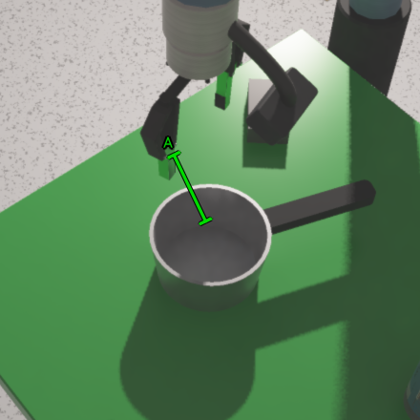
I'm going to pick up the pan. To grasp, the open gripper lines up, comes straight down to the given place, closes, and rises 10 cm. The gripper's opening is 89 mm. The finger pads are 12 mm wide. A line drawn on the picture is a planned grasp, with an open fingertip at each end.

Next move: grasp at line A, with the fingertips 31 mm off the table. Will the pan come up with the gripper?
Yes.
